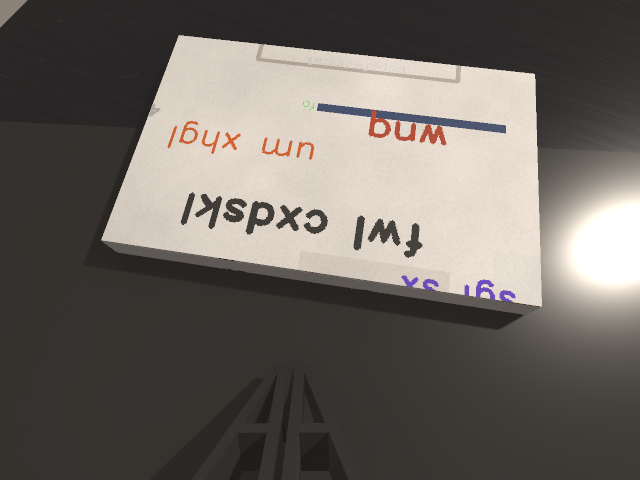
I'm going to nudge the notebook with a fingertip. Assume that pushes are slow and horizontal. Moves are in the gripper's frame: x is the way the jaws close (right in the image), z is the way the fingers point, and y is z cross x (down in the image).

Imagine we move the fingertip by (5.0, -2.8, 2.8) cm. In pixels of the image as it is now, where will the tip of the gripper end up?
(456, 238)

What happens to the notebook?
It slides, and turns counterclockwise by about 15° (seen from above).
